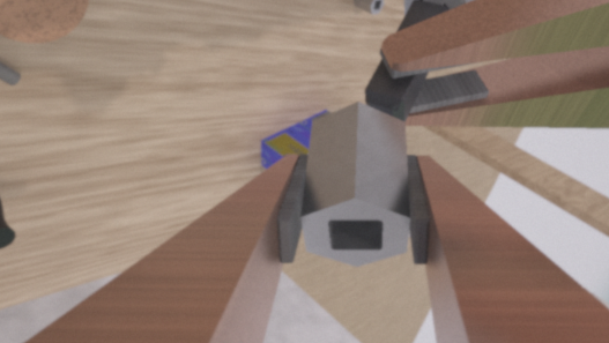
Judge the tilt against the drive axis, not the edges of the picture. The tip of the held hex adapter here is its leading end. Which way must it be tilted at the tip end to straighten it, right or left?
right

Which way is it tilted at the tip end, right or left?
left

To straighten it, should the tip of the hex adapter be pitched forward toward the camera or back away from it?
The tip should be pitched forward toward the camera.

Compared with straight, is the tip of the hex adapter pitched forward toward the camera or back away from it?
The tip is pitched back away from the camera.

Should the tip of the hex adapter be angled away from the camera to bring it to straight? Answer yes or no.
no

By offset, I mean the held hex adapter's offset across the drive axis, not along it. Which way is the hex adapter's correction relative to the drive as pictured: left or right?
Right
